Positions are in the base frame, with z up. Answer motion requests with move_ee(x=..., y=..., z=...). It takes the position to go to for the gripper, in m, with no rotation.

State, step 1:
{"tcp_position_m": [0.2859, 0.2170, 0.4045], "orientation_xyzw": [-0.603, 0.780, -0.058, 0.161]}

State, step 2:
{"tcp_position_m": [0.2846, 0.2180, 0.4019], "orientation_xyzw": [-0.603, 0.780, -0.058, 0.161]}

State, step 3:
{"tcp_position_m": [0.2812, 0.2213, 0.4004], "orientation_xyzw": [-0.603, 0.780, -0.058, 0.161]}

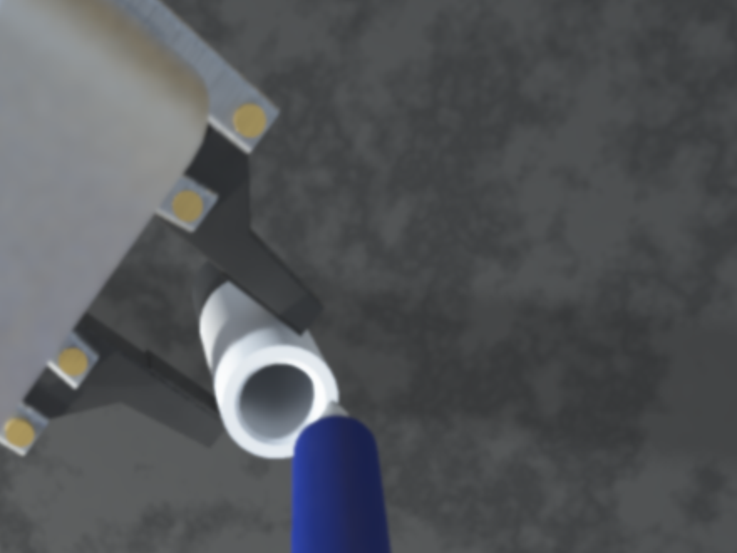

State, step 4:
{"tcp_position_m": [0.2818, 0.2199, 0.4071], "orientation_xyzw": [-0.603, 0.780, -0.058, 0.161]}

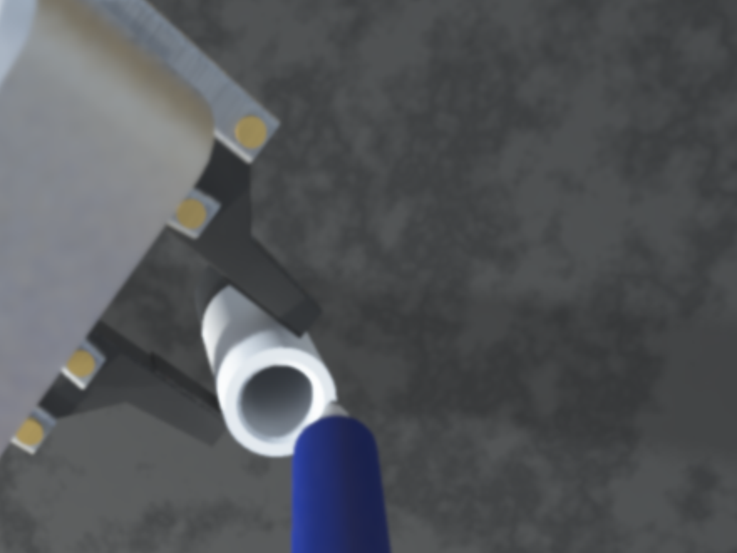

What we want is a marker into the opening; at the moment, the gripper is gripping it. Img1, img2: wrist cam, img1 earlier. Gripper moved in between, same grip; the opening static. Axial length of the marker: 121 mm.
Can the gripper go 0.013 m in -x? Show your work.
Now at [0.2818, 0.2199, 0.4071]
Move by [-0.0130, 0.0000, 0.0000]
x: 0.2818 - 0.0130 = 0.2688
y: 0.2199 + 0.0000 = 0.2199
z: 0.4071 + 0.0000 = 0.4071
Final answer: move_ee(x=0.2688, y=0.2199, z=0.4071)
